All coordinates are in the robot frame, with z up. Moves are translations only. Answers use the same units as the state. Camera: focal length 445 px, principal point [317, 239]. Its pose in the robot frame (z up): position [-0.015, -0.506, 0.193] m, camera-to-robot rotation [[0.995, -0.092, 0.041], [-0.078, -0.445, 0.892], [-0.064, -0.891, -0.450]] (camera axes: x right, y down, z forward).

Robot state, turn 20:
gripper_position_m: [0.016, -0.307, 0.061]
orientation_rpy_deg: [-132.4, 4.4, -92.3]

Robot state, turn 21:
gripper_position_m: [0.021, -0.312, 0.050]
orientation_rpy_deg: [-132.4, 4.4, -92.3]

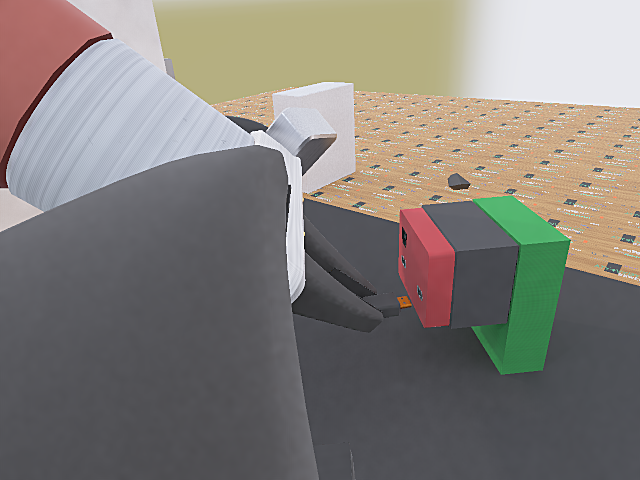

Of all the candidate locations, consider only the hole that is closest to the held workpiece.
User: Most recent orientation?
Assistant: [-132.4, 4.4, -92.3]
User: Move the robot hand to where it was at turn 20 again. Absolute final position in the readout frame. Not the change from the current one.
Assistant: [0.016, -0.307, 0.061]
